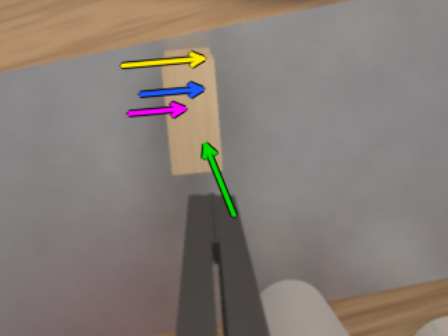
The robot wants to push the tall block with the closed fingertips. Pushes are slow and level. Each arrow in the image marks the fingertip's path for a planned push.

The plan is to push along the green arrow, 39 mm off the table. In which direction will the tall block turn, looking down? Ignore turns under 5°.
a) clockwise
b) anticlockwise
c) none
c
